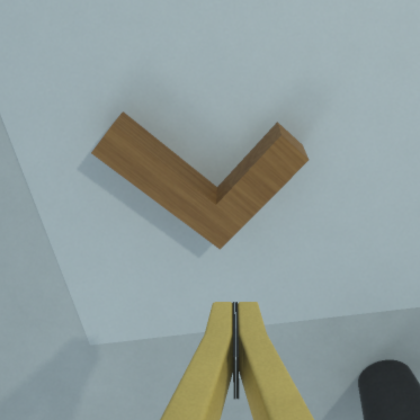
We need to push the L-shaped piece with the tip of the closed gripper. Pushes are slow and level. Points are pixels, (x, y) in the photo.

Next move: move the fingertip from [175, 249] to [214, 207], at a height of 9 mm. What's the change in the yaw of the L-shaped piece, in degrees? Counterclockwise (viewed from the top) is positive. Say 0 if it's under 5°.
21
